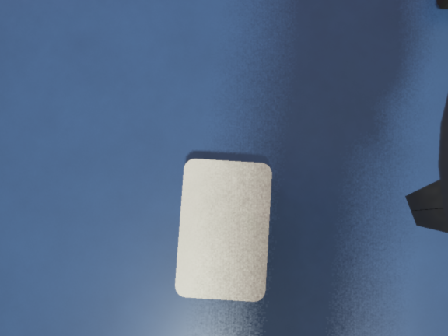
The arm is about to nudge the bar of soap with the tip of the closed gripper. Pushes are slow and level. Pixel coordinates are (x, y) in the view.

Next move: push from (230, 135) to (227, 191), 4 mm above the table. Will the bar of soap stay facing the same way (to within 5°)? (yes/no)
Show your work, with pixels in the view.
In the view, it goes mostly down.
The center of mass is at (224, 229).
The push's line passes through the center of mass.
Pushing down, through the center of mass, slides it with almost no turn.
Answer: yes
